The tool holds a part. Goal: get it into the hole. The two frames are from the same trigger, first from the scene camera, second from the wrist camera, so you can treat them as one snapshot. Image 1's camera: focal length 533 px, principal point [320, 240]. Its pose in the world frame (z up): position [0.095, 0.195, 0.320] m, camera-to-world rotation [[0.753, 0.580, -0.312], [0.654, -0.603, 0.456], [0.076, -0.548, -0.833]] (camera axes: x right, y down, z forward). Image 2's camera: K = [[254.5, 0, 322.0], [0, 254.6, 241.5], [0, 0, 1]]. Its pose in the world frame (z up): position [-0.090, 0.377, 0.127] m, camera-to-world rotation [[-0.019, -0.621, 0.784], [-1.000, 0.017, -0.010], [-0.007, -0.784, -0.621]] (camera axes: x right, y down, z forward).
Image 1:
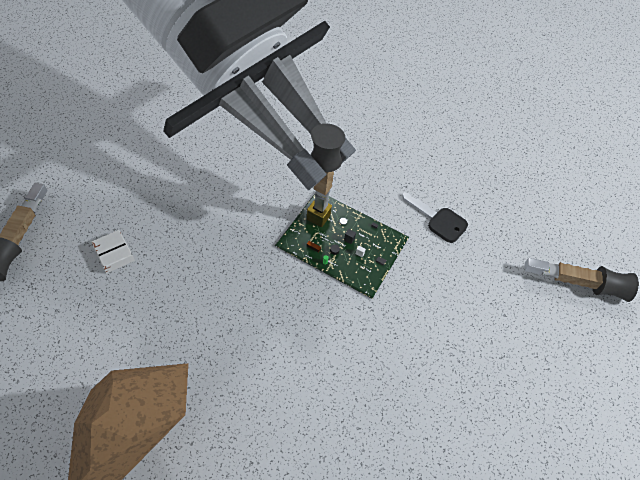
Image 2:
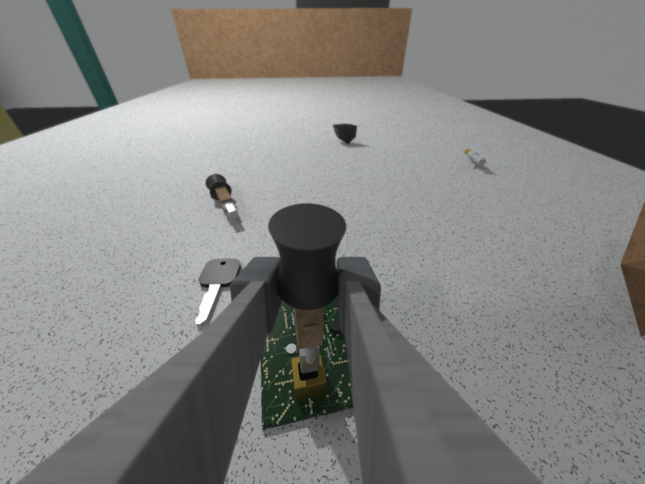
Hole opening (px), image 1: [319, 207]
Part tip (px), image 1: [320, 206]
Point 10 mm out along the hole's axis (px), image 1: [320, 198]
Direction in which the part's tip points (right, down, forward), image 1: [-0.06, 0.52, 0.85]
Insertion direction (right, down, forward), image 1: [-0.08, 0.55, 0.83]
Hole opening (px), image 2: [308, 369]
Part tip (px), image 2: [308, 363]
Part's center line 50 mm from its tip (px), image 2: [308, 283]
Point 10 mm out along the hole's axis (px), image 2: [306, 358]
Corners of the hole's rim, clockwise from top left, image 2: [297, 362], [315, 358], [319, 377], [299, 381]
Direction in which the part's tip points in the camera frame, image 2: [-0.03, 0.79, 0.62]
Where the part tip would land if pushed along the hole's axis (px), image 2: [309, 366]
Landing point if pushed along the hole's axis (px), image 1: [320, 208]
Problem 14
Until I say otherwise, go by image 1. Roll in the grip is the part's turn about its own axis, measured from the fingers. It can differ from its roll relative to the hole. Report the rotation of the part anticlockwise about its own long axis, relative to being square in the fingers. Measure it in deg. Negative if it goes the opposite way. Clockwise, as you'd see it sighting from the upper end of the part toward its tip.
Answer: 11
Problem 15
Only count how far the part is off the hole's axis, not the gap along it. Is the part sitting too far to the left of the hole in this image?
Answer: No
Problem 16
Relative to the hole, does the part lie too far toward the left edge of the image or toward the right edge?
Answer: It lies too far toward the right edge.
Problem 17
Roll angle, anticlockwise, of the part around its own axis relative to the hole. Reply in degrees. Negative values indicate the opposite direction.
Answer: -1
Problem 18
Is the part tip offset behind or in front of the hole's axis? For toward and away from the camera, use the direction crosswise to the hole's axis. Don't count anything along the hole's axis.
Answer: In front
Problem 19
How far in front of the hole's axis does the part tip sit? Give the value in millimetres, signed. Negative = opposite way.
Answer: 1.2
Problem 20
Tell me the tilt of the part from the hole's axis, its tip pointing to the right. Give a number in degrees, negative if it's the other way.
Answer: 1
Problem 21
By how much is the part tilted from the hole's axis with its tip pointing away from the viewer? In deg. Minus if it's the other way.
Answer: 2
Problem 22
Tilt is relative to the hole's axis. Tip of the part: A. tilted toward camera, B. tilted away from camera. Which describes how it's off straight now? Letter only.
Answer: B
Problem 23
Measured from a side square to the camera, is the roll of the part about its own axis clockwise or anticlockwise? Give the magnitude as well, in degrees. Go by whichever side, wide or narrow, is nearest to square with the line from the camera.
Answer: Hard to tell from this view: somewhere between 45° clockwise and 18° clockwise. A closer look or another angle would help.
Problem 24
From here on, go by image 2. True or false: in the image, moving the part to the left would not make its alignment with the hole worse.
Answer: True
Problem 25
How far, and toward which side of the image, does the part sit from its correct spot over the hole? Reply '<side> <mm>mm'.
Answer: right 0.6mm
